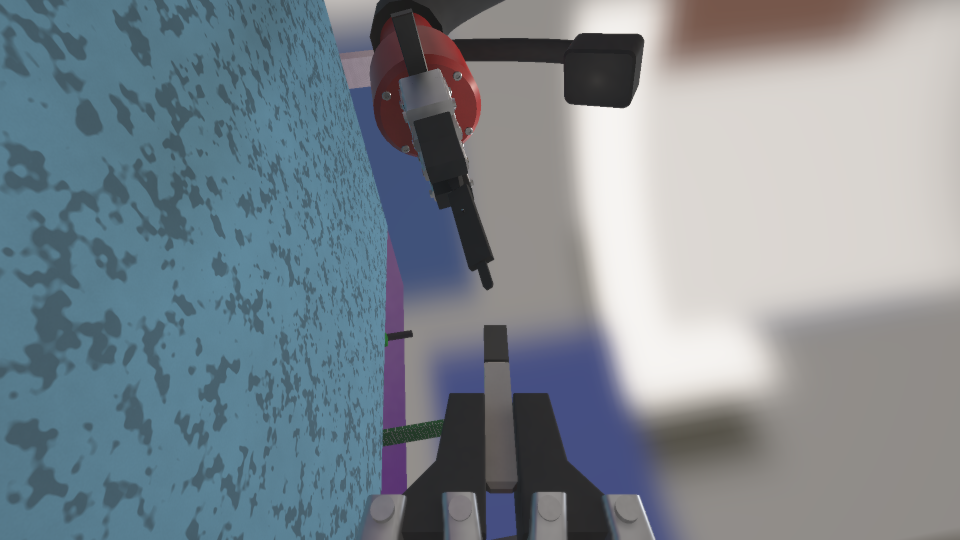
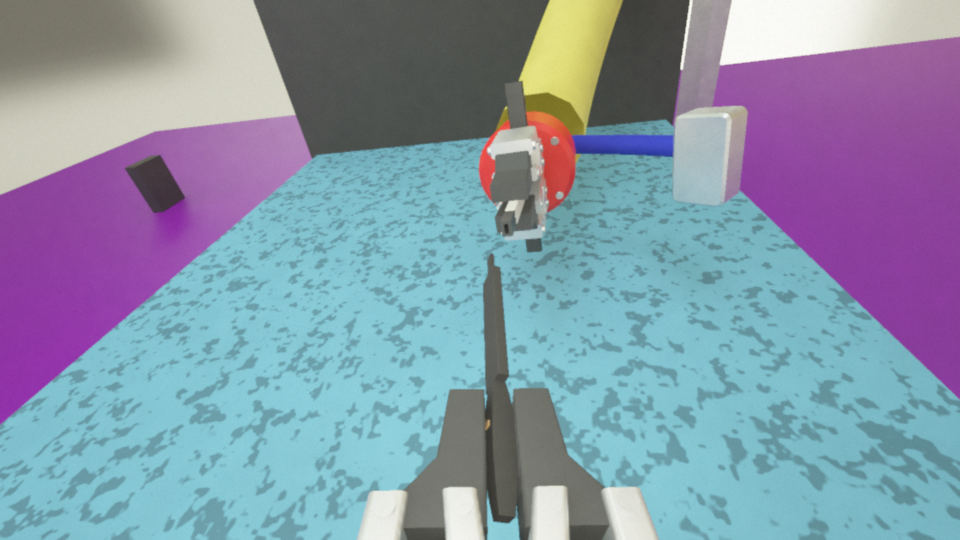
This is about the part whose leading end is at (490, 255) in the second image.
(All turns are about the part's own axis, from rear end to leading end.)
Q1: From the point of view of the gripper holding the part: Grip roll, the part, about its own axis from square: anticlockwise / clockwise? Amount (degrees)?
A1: 20° clockwise
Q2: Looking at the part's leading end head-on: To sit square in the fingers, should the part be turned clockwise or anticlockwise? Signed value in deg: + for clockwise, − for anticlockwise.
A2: 20
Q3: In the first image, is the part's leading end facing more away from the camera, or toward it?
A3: toward
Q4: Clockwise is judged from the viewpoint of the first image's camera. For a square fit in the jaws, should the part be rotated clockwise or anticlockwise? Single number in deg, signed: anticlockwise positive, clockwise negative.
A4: -20
